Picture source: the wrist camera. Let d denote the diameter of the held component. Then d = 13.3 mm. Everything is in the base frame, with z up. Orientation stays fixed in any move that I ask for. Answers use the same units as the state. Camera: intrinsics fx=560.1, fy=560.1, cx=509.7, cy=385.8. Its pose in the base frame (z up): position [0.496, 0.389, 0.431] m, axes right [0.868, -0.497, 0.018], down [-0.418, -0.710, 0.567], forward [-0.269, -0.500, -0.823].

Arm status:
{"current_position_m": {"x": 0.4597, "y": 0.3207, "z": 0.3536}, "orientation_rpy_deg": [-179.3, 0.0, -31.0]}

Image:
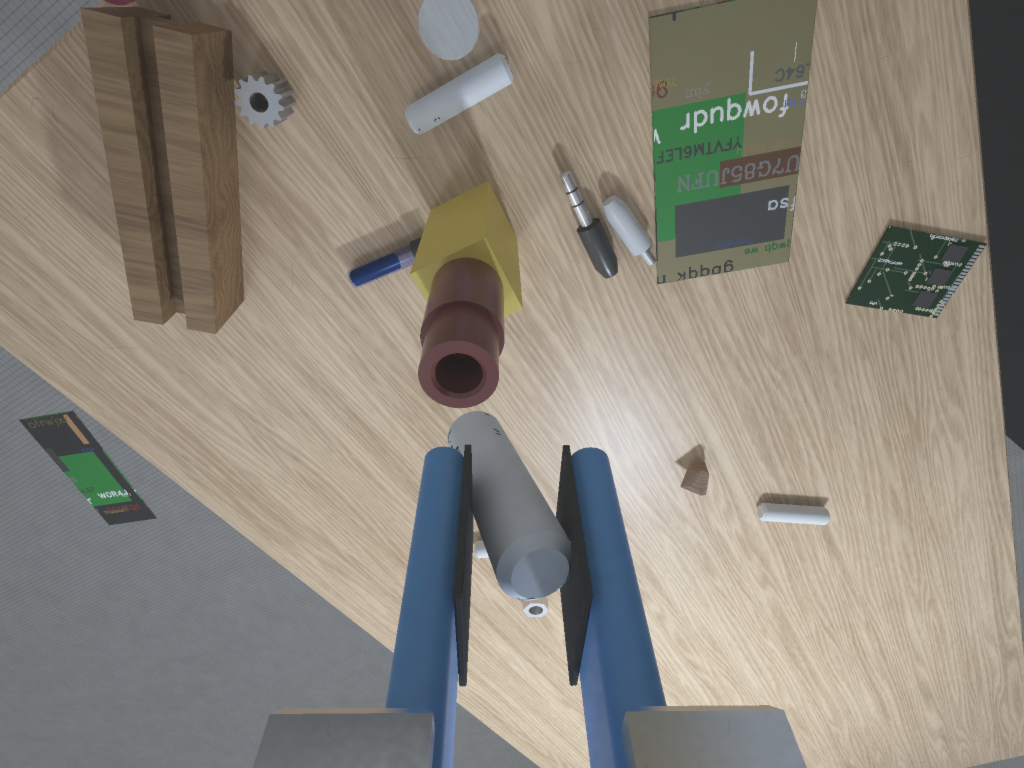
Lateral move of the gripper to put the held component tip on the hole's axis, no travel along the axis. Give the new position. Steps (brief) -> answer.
Now at {"x": 0.4597, "y": 0.3207, "z": 0.3536}
Move by {"x": -0.0124, "y": -0.0080, "z": 0.0000}
x: 0.4597 - 0.0124 = 0.4473
y: 0.3207 - 0.0080 = 0.3127
z: 0.3536 + 0.0000 = 0.3536
Answer: {"x": 0.4473, "y": 0.3127, "z": 0.3536}
